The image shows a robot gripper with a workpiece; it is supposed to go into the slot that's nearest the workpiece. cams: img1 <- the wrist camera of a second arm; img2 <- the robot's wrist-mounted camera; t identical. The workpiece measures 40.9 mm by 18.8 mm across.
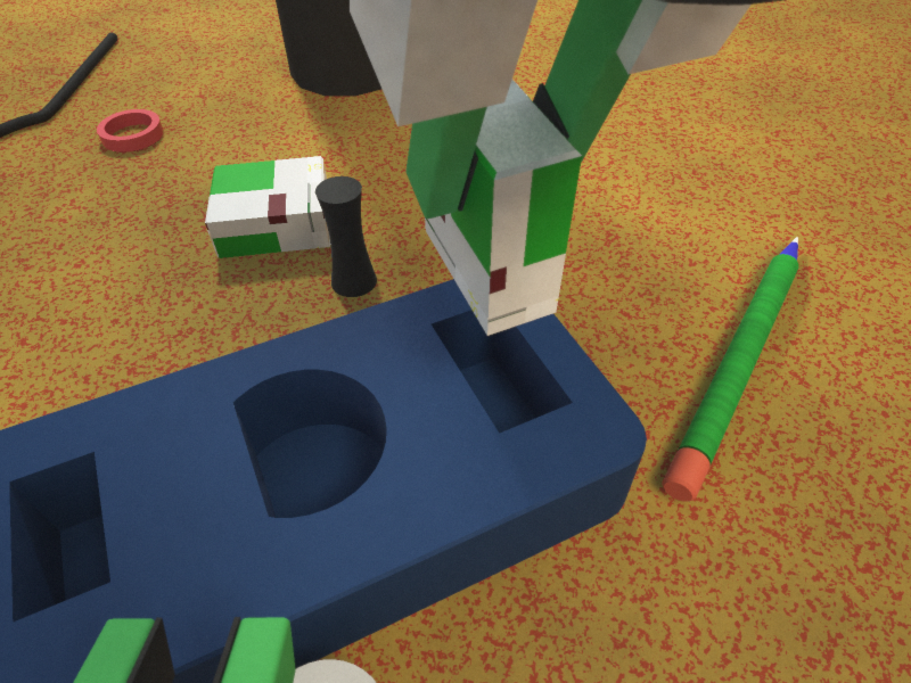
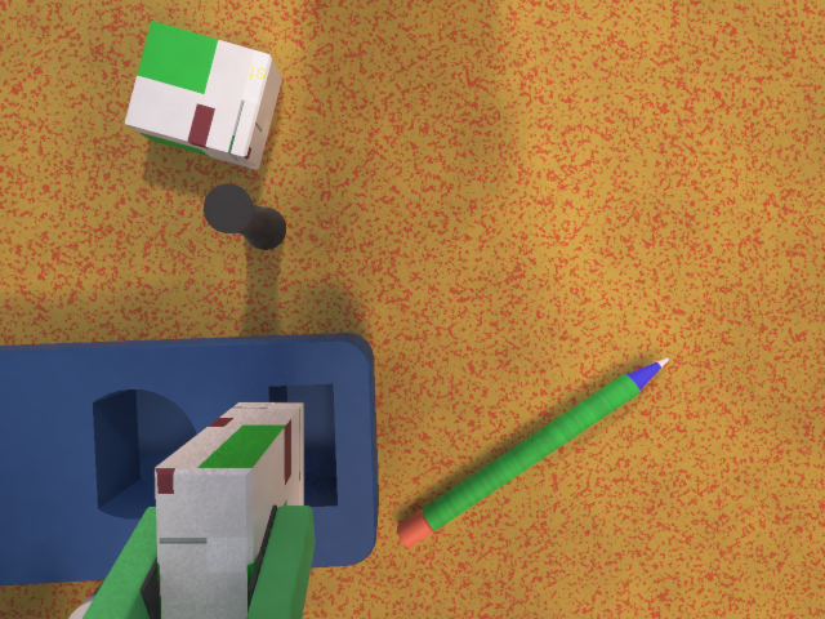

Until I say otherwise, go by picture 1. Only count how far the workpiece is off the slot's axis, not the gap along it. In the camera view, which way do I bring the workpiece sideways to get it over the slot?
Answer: To the right
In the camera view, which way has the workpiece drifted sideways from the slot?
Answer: To the left
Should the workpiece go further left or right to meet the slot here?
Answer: right
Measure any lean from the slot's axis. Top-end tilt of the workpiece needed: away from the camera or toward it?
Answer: The top end needs tilting 3° away from the camera.
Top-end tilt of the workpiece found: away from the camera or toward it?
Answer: The top end is tilted 3° toward the camera.
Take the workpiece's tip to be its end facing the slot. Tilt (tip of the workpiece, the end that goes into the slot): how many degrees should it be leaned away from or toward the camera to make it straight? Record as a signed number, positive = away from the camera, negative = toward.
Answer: -3°
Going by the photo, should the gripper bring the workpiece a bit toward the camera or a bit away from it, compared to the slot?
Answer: A bit toward the camera, 2 mm.
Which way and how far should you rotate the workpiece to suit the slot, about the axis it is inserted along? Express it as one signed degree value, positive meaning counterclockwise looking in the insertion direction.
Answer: +3°
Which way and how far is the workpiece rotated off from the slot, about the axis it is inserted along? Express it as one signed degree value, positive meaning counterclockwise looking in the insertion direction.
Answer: -3°
